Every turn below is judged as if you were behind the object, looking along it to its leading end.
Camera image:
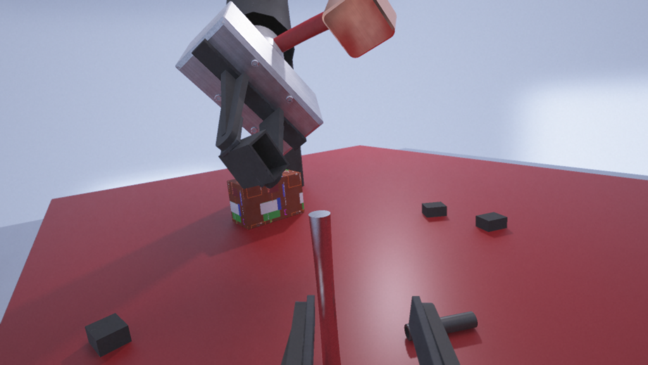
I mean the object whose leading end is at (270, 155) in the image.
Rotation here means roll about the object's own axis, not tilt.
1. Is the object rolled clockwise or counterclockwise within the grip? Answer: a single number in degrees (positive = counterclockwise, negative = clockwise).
15.9
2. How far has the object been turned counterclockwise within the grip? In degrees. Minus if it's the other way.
15.9
